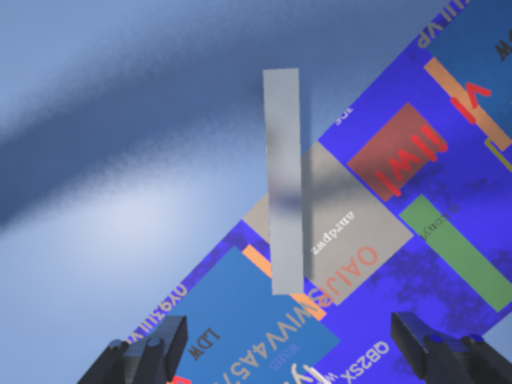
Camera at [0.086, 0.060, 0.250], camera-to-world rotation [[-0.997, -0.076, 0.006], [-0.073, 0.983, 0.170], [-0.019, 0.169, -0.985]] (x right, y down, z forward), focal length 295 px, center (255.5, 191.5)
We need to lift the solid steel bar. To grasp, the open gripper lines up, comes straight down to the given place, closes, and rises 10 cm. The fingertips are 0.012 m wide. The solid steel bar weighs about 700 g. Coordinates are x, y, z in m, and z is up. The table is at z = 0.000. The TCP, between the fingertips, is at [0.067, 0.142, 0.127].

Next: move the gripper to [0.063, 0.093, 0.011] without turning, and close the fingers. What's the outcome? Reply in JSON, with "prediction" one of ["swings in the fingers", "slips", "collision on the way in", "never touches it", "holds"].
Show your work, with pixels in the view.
Open fingertips: [229, 185] and [343, 182]
Their height above the table: 0.011 m
Way in: clear.
The fingers overlap it by 0.008 m from their tips.
Width at the pads: 0.025 m
Once gripped, the pads press on it head-on.
Weight: about 700 g
Center of mass: [283, 187], 0.003 m horizontally from the middle of where it's gripped
The pads can hold that.
Answer: {"prediction": "holds"}
